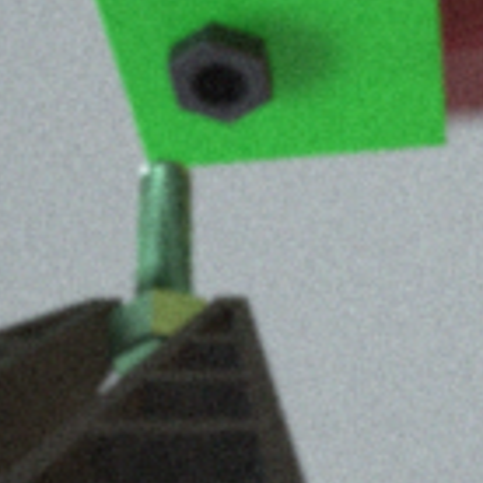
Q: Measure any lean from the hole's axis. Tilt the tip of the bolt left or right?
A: Right
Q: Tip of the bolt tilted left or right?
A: Left
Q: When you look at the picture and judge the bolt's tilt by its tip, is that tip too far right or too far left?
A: The tip is too far left.
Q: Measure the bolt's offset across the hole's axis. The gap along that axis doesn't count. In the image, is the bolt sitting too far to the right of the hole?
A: No
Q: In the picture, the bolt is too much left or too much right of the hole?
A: Too much left
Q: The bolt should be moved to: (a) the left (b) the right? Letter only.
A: b
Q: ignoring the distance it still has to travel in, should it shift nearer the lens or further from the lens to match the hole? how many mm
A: nearer the lens, 4.6 mm
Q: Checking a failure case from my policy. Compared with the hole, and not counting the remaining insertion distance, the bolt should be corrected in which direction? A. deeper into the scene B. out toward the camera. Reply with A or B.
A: B
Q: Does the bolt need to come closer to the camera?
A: Yes.
